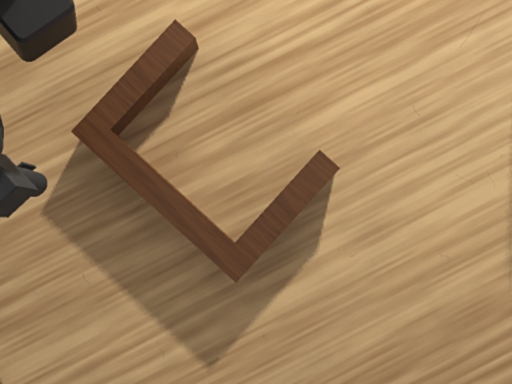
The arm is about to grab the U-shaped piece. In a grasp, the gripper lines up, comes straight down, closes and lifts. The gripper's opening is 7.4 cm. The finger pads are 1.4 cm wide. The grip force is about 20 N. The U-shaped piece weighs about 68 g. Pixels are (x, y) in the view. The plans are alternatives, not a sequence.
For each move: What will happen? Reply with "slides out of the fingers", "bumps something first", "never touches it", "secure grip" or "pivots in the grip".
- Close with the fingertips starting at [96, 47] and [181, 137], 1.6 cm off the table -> secure grip
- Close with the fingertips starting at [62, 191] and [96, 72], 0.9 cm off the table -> slides out of the fingers
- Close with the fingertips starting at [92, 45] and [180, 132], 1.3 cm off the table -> secure grip
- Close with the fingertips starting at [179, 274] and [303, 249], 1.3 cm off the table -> slides out of the fingers
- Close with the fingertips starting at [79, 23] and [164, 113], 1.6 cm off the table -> secure grip
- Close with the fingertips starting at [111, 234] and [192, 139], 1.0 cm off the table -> secure grip
